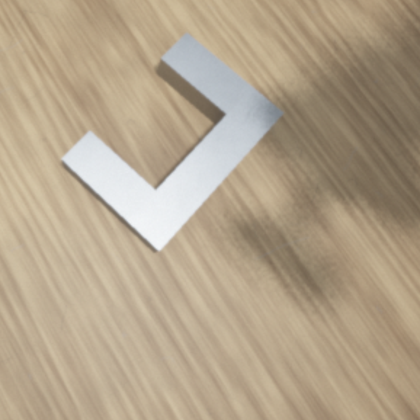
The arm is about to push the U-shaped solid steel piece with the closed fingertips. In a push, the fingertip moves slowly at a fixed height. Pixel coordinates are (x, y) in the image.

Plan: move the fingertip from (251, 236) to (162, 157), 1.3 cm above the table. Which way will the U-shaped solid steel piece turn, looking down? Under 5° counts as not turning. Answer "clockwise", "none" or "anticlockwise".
clockwise
